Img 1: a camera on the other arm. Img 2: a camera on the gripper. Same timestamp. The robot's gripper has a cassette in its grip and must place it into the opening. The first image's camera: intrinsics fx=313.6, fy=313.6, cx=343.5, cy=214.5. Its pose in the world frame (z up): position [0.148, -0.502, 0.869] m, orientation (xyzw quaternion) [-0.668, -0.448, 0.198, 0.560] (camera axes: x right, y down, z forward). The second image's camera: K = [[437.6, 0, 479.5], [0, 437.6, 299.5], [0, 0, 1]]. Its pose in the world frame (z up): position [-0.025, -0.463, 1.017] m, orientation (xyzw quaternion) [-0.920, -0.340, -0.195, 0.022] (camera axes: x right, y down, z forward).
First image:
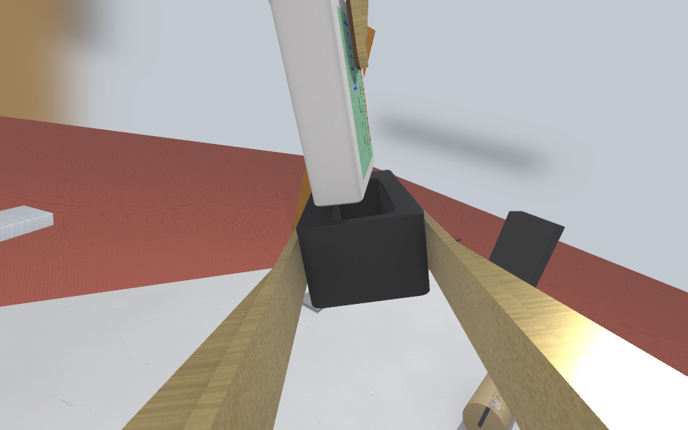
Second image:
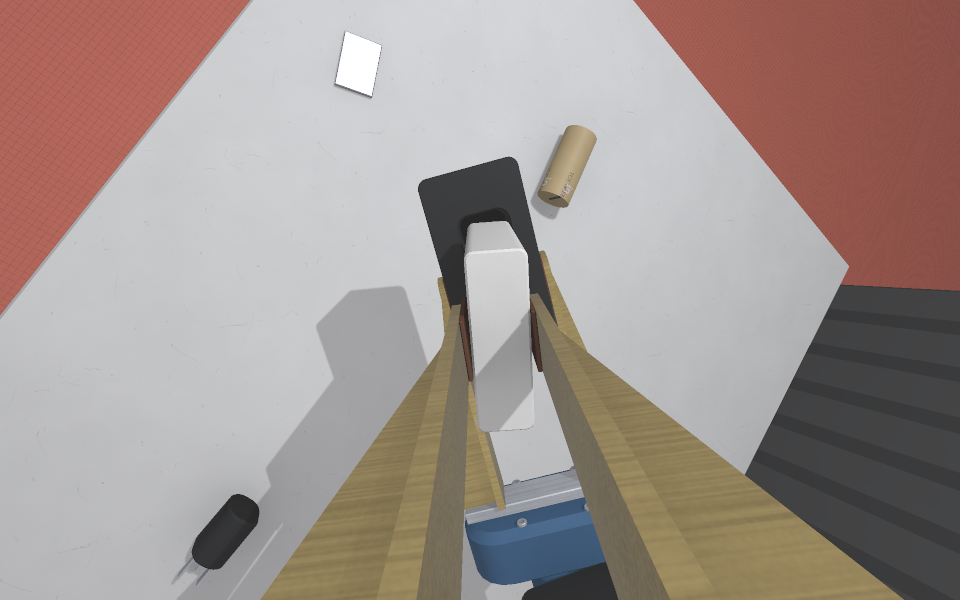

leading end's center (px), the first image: [349, 180]
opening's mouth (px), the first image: [359, 194]
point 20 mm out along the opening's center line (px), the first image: [352, 148]
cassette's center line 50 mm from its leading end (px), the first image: [327, 50]
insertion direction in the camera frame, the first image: [0.15, 0.94, 0.30]
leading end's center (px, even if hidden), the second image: [492, 288]
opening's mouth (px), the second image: [498, 281]
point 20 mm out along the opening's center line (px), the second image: [500, 289]
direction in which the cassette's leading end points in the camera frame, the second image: [-0.01, -0.29, 0.96]
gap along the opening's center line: 0.0073 m
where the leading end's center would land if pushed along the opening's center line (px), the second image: [492, 285]
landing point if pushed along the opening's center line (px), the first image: [352, 196]
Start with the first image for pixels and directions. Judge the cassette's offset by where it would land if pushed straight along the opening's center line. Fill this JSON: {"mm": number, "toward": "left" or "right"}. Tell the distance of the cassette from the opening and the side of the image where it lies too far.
{"mm": 3.1, "toward": "left"}
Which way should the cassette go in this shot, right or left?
It should go right.
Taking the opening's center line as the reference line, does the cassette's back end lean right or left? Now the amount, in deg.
left, 1°
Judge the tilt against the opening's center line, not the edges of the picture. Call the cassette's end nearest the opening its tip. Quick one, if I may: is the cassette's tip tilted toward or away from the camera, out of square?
Away
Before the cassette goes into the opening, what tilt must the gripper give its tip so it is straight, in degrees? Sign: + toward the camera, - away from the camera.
+5°
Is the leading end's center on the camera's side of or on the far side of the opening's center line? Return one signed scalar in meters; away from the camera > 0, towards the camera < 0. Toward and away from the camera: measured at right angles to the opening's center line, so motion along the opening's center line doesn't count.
-0.0011
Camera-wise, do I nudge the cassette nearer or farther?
farther
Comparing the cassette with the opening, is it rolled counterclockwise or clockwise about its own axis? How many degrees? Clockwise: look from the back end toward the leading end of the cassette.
clockwise, 11°
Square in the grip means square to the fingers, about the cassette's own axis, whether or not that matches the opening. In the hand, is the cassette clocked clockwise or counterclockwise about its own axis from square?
clockwise
